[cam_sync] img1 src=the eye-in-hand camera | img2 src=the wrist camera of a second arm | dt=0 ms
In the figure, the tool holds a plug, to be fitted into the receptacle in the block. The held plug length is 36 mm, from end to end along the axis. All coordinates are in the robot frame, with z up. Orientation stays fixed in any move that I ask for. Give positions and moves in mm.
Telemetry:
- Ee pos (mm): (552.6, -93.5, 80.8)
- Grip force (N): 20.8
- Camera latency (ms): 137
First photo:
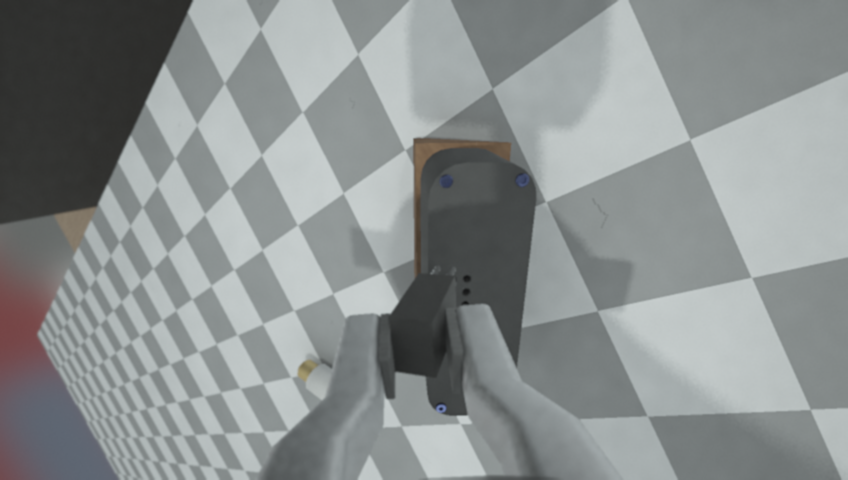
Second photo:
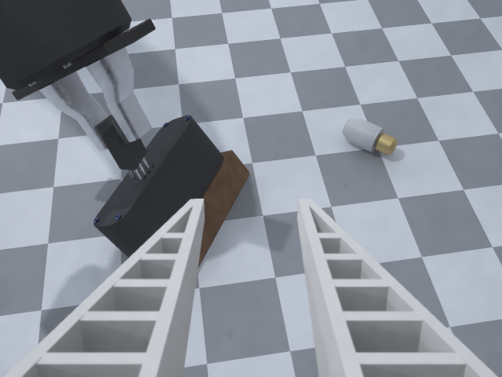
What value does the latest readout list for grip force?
20.8 N
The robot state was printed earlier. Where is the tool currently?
(552.6, -93.5, 80.8)
